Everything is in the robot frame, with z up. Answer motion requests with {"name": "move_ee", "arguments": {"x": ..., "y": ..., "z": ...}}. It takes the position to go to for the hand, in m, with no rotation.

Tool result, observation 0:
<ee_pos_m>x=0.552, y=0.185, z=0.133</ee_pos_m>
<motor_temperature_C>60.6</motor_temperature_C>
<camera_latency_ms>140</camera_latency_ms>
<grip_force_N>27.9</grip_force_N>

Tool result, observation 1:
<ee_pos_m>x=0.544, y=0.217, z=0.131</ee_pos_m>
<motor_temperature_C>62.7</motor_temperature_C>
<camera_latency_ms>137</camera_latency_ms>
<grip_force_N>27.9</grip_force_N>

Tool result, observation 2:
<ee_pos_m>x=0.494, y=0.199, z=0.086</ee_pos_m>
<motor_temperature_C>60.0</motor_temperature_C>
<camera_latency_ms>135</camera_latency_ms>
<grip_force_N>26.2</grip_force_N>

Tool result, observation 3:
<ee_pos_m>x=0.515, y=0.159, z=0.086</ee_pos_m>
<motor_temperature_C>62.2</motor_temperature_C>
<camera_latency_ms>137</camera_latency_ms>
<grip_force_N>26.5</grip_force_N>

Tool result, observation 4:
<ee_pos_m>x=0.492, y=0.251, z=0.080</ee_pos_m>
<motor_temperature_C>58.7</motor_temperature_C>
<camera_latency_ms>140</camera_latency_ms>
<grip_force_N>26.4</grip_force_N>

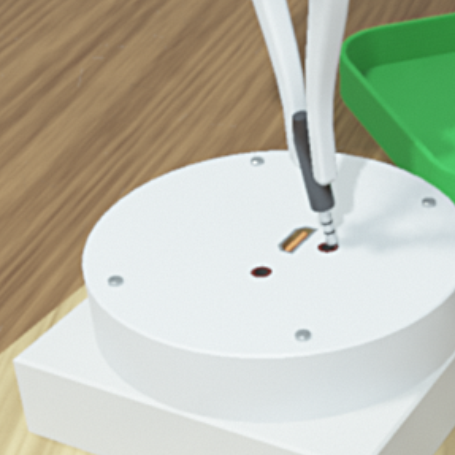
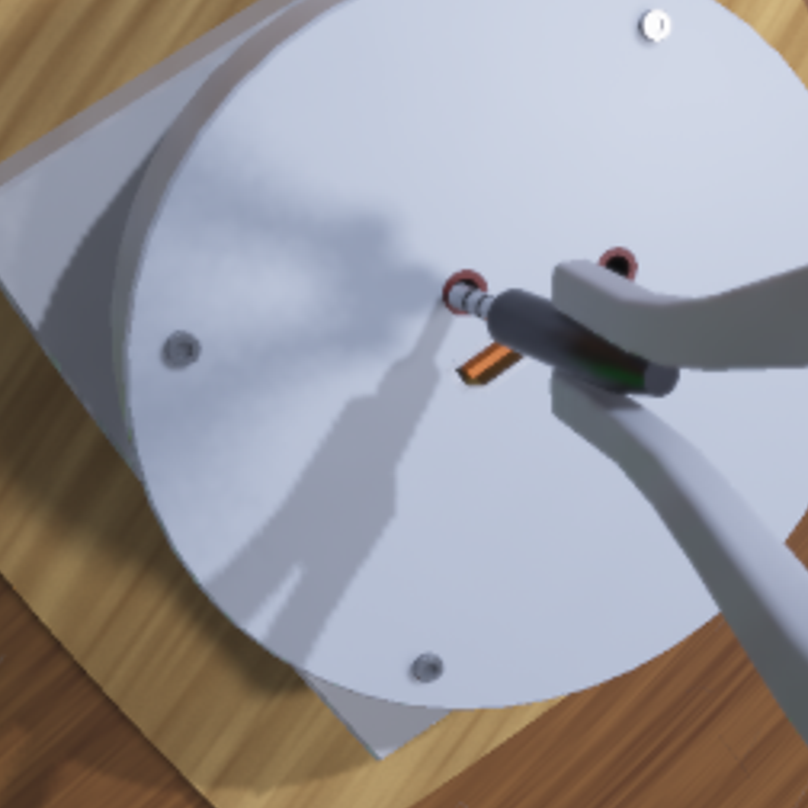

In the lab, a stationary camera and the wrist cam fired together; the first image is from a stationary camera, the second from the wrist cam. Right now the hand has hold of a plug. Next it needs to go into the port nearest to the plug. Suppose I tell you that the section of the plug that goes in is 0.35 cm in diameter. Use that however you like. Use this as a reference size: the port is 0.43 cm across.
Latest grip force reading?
26.4 N
